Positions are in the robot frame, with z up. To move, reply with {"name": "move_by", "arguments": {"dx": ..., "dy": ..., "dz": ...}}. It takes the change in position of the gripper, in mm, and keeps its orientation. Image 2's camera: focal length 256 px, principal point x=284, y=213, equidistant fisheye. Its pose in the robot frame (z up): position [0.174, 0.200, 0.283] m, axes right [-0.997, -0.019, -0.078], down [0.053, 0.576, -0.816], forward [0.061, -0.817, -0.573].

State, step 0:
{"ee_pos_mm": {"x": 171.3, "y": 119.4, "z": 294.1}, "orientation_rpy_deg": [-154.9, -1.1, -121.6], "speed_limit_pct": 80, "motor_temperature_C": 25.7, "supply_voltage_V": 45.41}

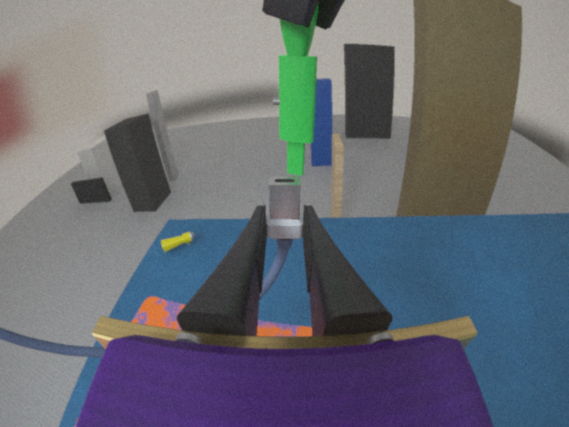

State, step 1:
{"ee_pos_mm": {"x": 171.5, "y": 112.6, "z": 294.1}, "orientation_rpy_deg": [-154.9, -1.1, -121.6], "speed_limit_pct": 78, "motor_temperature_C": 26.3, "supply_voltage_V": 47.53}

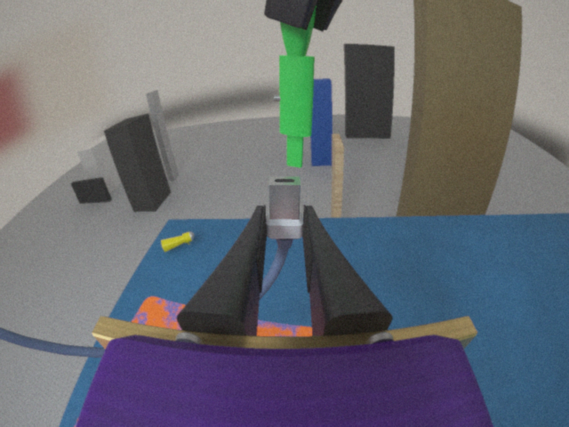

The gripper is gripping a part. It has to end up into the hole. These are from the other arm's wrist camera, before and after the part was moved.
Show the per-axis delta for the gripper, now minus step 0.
{"x": 0.2, "y": -6.8, "z": 0.0}
